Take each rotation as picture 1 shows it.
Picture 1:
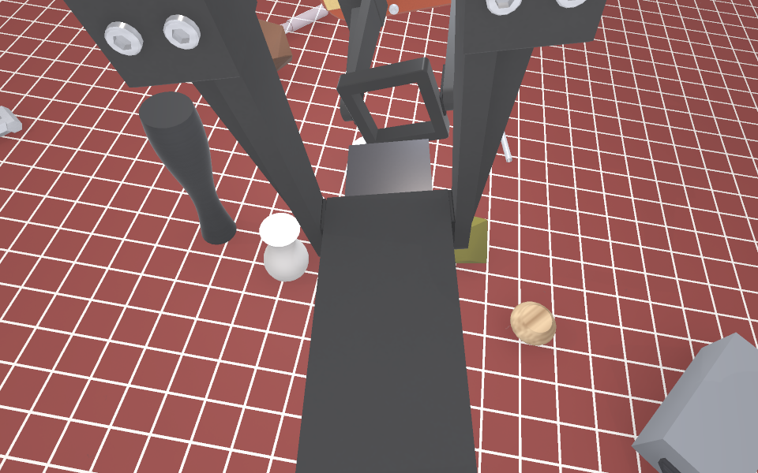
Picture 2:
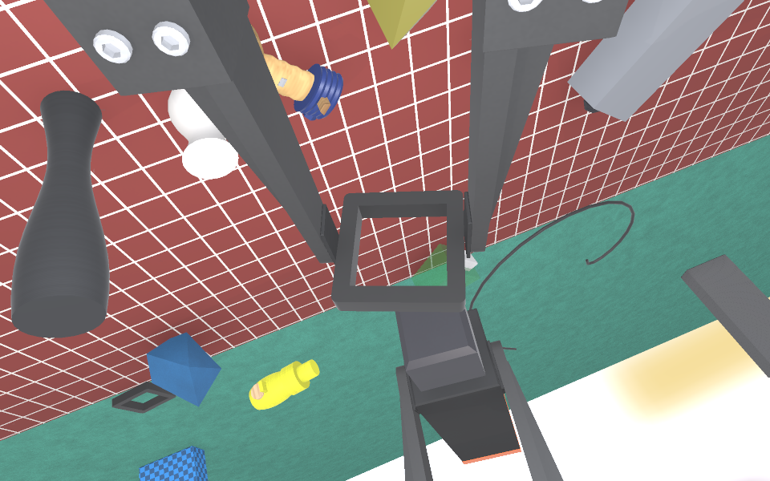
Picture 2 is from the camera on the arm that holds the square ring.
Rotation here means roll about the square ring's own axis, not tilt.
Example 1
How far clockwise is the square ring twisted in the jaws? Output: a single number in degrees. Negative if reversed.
-4
